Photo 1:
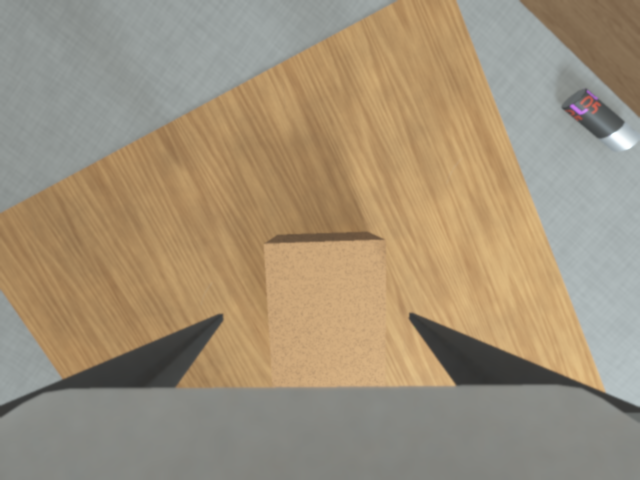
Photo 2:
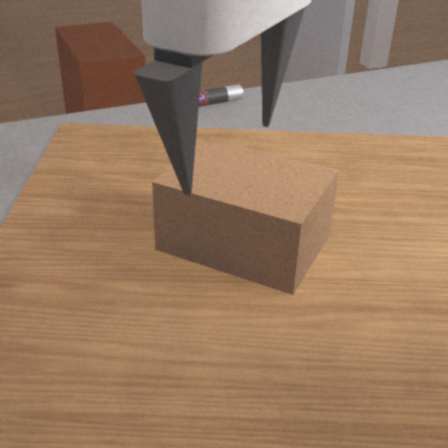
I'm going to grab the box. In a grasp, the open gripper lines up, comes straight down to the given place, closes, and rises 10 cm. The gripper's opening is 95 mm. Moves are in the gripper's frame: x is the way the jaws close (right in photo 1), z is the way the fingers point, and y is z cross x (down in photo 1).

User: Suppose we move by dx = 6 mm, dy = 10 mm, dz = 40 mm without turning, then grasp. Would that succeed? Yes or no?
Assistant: Yes

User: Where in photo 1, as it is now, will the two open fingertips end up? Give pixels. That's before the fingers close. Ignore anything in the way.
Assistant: (254, 305) and (395, 304)

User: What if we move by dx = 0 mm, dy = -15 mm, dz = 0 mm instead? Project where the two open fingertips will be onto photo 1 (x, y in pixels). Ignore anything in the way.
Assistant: (222, 287) and (410, 286)

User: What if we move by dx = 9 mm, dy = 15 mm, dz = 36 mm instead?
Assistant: (258, 315) and (401, 314)
